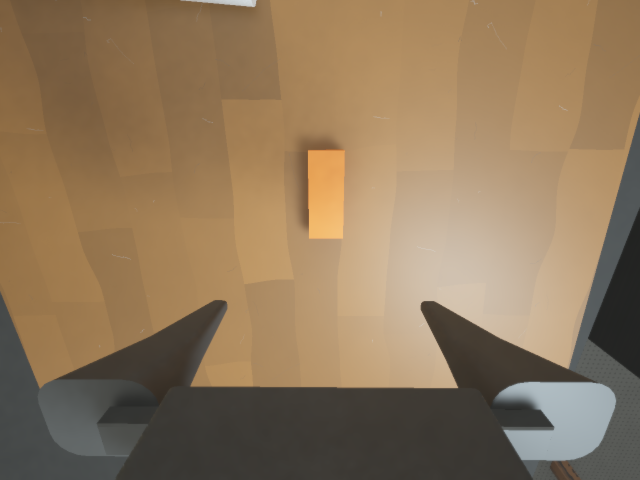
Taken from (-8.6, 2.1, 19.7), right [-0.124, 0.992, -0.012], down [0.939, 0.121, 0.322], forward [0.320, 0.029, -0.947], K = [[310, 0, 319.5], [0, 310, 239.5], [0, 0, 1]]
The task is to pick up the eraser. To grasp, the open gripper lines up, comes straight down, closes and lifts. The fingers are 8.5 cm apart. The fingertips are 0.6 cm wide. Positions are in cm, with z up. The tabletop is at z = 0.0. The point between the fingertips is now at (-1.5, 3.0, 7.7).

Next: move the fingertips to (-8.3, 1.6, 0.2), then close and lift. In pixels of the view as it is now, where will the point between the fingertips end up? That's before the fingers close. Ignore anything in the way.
(314, 137)

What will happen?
The fingers miss it, and close on air.

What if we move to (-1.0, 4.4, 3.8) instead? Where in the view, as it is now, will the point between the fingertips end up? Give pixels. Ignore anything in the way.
(347, 279)
